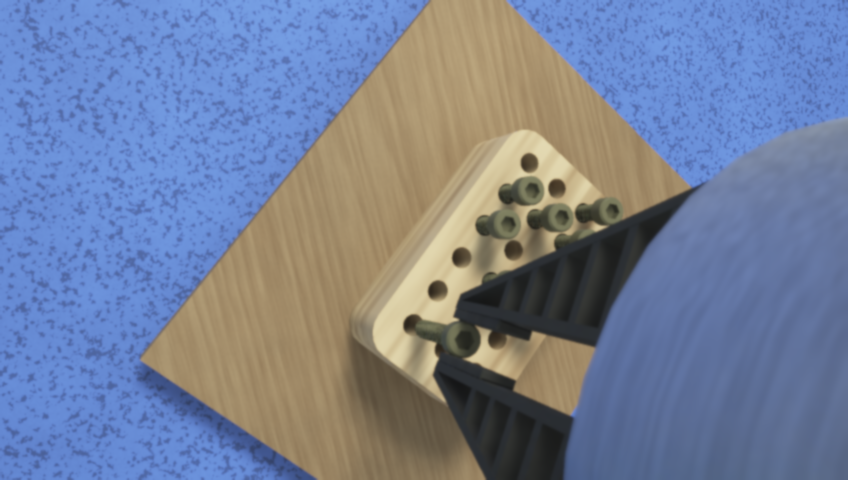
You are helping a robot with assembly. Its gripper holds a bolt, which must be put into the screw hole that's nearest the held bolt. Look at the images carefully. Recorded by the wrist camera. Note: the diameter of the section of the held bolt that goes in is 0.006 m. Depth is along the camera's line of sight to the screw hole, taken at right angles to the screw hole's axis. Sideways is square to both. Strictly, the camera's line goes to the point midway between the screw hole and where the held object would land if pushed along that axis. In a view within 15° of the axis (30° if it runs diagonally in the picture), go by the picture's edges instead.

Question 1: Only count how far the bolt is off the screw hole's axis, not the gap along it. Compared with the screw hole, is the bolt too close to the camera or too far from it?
Too far
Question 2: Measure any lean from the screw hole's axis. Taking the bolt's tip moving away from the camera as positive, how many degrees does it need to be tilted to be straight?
-7°
